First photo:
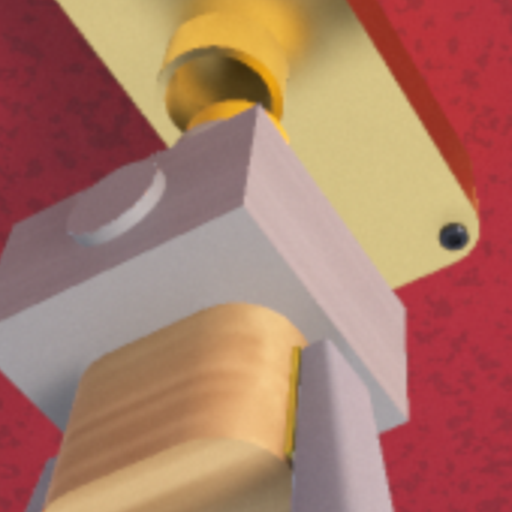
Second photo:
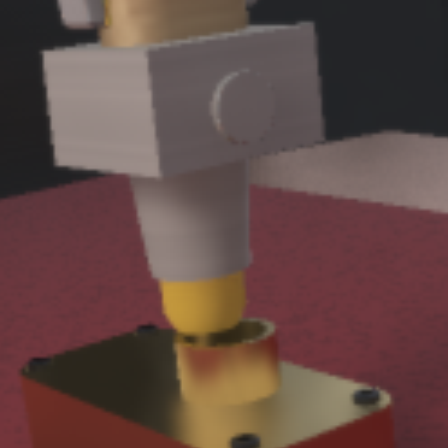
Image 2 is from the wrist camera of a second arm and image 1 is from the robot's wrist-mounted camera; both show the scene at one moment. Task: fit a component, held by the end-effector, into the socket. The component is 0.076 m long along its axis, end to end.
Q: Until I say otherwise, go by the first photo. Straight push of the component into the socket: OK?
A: Not yet. Move the component 3.8 mm to the left and 4.6 mm toward the viewer. Then guide it straight in.
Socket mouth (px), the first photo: (219, 103)
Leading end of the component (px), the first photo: (238, 135)
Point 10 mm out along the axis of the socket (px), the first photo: (211, 137)
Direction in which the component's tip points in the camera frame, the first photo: [-0.05, -0.57, 0.82]
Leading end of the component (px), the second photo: (207, 324)
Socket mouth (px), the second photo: (224, 332)
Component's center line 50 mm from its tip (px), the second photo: (178, 64)
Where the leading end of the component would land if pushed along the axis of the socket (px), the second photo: (208, 327)
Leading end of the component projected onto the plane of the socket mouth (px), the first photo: (238, 133)
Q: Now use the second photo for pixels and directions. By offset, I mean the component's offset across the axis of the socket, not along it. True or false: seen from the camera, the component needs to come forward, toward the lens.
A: True
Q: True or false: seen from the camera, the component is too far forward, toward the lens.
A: False
